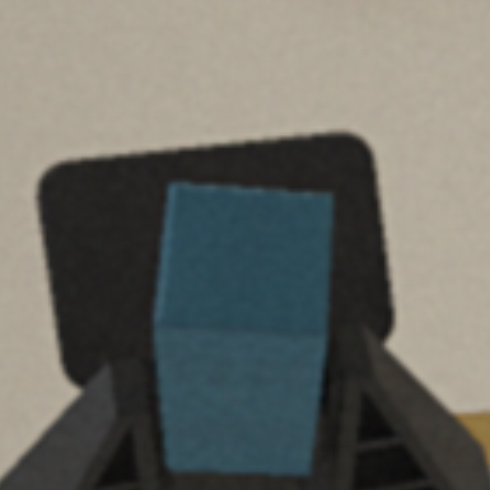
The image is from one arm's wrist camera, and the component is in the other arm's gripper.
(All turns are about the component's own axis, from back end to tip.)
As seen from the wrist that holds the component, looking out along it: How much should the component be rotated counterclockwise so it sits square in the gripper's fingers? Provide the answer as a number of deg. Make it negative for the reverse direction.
-13
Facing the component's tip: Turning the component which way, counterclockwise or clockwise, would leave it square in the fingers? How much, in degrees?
counterclockwise, 13°
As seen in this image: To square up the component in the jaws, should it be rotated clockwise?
no
